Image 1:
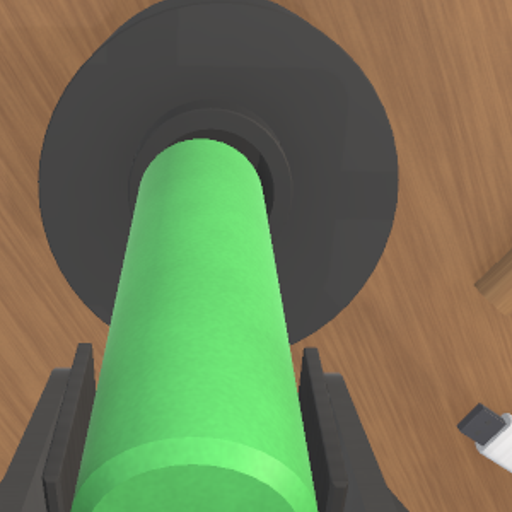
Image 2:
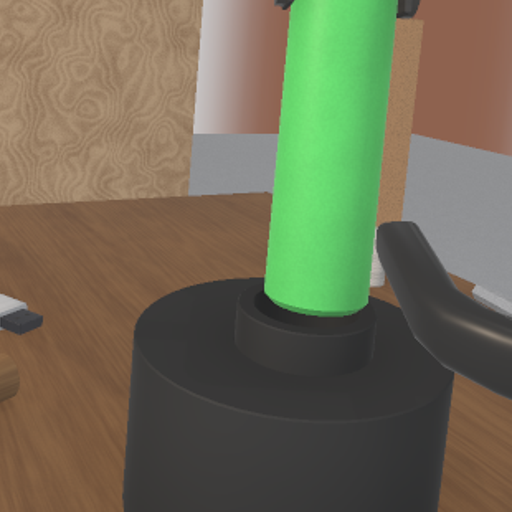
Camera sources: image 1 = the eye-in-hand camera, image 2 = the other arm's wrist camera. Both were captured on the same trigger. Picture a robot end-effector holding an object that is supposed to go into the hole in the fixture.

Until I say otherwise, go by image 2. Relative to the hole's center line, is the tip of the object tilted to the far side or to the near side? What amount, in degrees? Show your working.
If it were straight, the object would be seen about 69° from end-on
It's seen about 73° from end-on
Its back end leans 73 - 69 = 4° to the far side, so its tip points to the near side
So: 4° to the near side
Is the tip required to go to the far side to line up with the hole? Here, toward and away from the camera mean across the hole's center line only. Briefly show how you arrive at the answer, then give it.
Image 2: tip at (315, 301), hole at (307, 305)
Image 1: tip at (200, 199), hole at (210, 196)
Let g be the gap along the axis, d the offset away from image 2's camera, and s the offset to the right in image 2
s ≈ 2.1 mm
In image 2 it looks 1.3 mm out along the axis: 0.93 g + 0.37 d = 1.3
In image 1 it looks 0.6 mm out along the axis: 0.28 g + 0.93 d - 0.23 s = 0.6
Solving: g = 1.1 mm, d = 0.8 mm
So: no
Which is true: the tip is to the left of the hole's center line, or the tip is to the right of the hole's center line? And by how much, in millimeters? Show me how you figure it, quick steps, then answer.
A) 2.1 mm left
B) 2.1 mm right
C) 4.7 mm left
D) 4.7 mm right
Tip at (315, 301), hole at (307, 305)
Gap along the axis ≈ 1.0 mm
Pushed straight in, it lands at (314, 304)
Its miss has a component of 7.7 px right
Scale that way ≈ 3.67 px/mm
Offset = 7.7 / 3.67 = 2.1 mm
So: B
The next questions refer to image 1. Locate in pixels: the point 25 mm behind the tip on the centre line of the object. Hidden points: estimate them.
(199, 244)
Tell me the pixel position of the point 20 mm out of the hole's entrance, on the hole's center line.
(211, 223)
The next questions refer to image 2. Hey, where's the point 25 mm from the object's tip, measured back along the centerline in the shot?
(323, 210)
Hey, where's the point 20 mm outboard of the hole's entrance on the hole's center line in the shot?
(314, 234)
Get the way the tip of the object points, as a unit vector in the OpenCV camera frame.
[-0.09, 1.00, 0.03]
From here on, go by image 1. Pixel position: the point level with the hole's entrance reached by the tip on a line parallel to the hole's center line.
(200, 198)
